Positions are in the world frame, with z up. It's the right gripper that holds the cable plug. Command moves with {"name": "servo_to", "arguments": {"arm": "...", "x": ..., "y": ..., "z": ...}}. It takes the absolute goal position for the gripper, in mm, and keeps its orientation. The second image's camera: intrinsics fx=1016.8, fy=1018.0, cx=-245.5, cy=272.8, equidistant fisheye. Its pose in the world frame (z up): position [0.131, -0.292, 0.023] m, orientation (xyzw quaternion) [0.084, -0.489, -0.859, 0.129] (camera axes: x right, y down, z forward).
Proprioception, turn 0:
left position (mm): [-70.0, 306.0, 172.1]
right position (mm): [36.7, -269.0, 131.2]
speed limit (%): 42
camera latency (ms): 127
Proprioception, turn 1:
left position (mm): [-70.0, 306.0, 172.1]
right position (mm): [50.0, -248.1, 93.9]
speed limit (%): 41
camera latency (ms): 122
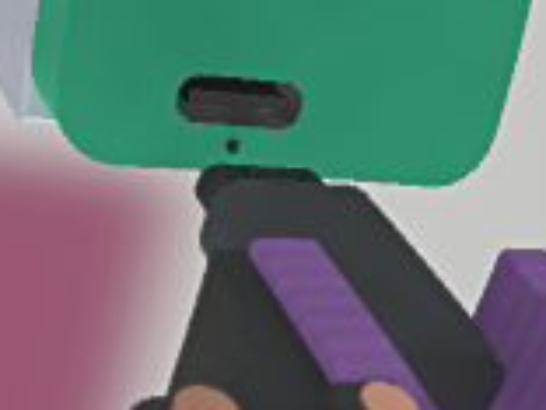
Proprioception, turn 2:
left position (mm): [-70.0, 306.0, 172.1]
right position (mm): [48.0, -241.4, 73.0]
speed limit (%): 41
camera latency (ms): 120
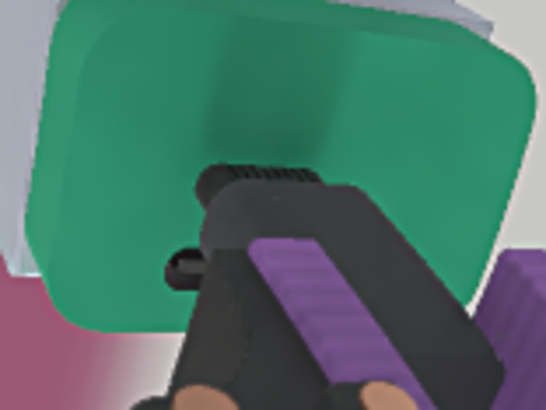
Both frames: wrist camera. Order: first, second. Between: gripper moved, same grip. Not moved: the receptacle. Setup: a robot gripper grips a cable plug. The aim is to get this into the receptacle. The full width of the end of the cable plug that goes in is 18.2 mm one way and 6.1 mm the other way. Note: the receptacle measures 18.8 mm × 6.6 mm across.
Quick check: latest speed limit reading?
41%
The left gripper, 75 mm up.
{"name": "servo_to", "arguments": {"arm": "left", "x": -70.0, "y": 306.0, "z": 247.1}}
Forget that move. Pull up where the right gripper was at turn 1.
[50.0, -248.1, 93.9]
